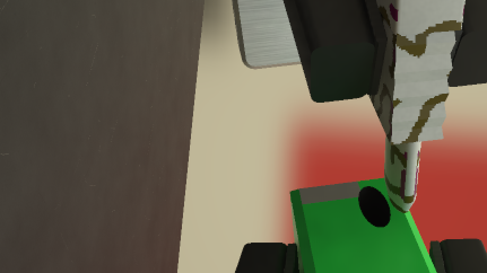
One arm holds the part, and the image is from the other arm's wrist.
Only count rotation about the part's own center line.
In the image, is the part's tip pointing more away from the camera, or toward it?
Away
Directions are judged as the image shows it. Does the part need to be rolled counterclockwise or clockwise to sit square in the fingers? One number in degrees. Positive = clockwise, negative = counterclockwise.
-0.1
